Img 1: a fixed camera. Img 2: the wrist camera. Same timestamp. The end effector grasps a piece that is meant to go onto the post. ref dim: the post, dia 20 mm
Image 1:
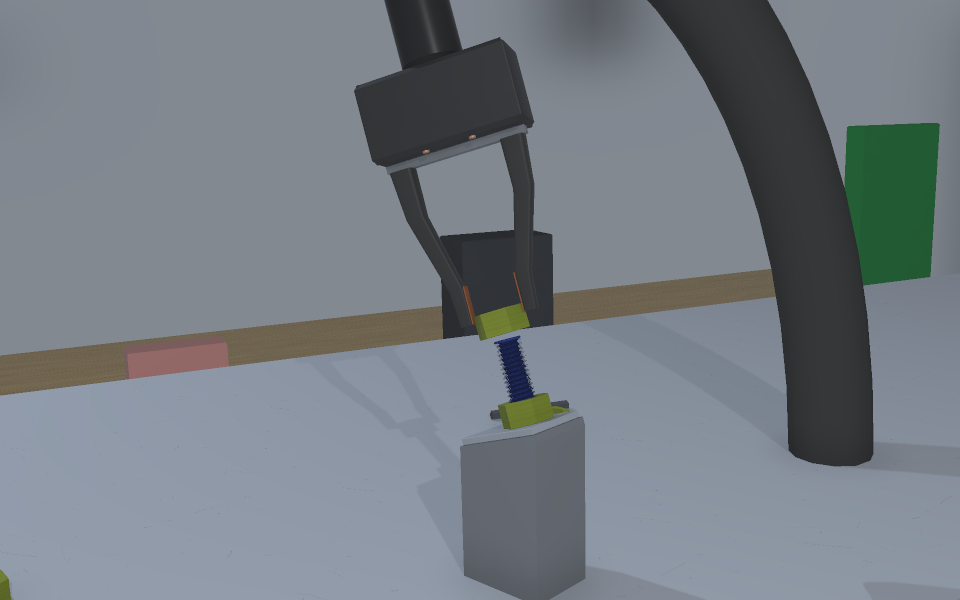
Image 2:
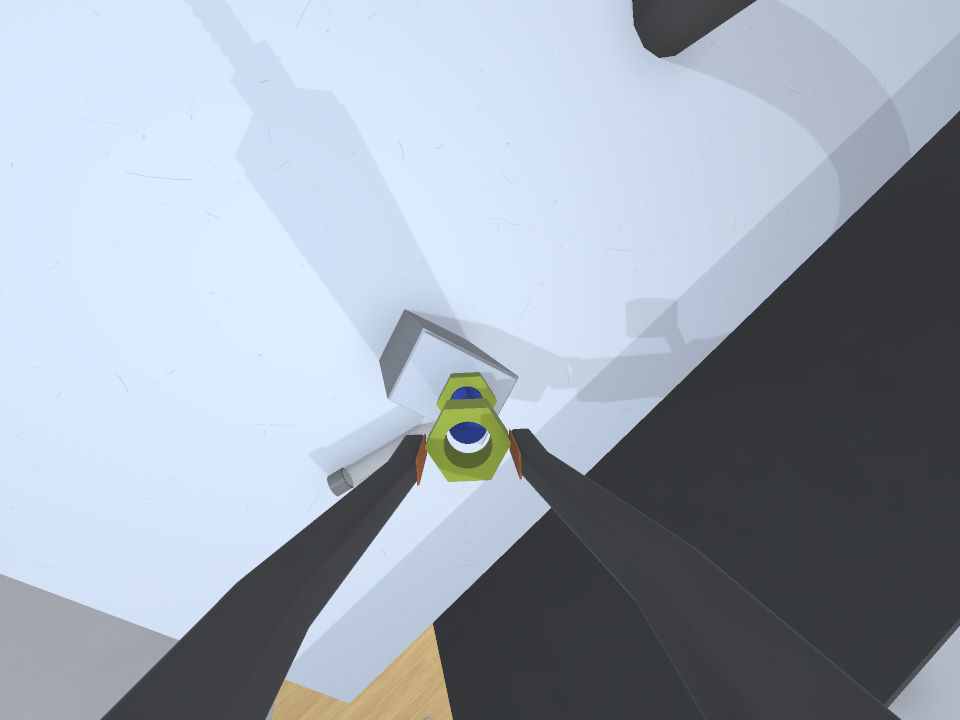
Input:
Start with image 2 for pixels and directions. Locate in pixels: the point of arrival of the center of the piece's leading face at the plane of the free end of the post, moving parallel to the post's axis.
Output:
(468, 429)
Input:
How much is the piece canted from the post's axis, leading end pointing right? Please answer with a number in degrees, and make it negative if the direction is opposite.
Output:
2
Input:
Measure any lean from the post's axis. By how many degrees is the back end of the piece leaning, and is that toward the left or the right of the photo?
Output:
2°, toward the left.
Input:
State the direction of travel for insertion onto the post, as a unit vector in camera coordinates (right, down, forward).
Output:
[-0.05, -0.13, 0.99]
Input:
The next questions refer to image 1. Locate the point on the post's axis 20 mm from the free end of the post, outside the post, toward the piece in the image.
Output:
(499, 310)
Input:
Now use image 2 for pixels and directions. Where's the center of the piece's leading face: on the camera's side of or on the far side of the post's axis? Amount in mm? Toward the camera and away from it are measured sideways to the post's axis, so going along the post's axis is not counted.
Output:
Far side, 2 mm
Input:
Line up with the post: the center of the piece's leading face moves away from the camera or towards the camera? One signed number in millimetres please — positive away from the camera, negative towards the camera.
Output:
-2
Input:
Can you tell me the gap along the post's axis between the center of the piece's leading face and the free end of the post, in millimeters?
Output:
4 mm
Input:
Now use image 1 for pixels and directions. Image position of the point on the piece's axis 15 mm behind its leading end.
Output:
(498, 312)
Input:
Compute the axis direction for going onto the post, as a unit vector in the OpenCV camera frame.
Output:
[0.25, 0.97, -0.03]
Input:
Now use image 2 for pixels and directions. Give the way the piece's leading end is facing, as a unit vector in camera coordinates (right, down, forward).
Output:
[-0.02, -0.13, 0.99]
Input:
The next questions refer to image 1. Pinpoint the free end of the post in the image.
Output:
(506, 338)
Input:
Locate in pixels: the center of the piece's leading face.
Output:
(504, 333)
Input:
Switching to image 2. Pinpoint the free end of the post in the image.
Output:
(468, 425)
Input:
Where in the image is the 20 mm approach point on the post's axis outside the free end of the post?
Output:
(468, 440)
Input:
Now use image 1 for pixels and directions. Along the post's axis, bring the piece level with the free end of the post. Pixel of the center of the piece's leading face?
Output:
(506, 339)
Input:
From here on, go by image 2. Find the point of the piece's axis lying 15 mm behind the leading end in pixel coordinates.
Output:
(468, 443)
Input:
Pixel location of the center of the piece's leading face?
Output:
(468, 431)
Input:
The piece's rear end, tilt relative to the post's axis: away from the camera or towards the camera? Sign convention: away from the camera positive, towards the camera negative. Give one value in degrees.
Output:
0
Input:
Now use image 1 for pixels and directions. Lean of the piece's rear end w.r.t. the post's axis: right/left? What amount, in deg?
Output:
Left, 2°
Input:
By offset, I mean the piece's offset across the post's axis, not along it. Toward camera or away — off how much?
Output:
2 mm toward the camera.
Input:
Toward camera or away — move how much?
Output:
2 mm away from the camera.
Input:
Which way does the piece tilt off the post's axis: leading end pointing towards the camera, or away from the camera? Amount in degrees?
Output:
Towards, 1°
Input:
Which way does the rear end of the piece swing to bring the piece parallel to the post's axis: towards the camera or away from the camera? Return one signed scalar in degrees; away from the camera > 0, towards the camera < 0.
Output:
-1
